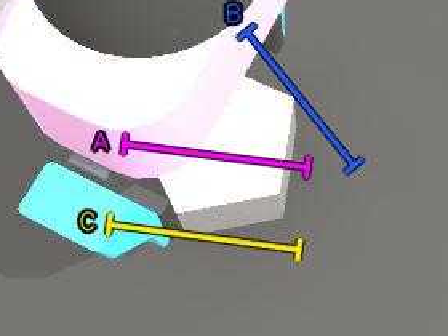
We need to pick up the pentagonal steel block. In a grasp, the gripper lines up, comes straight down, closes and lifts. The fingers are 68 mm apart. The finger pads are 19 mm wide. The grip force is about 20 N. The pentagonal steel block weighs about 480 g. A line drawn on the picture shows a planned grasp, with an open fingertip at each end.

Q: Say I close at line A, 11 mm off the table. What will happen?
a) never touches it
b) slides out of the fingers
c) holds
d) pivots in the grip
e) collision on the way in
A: c
